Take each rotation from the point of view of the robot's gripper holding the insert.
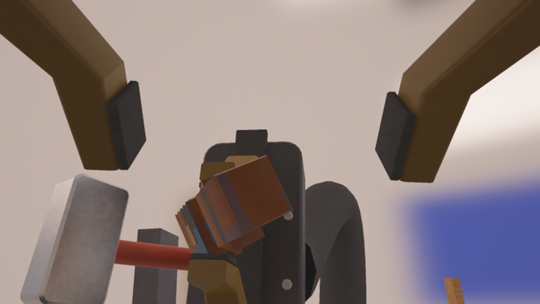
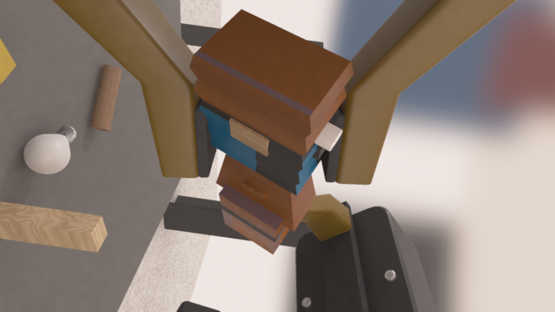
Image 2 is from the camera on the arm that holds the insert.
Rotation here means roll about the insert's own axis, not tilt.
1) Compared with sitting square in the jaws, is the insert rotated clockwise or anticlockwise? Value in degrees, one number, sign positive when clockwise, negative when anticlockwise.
31
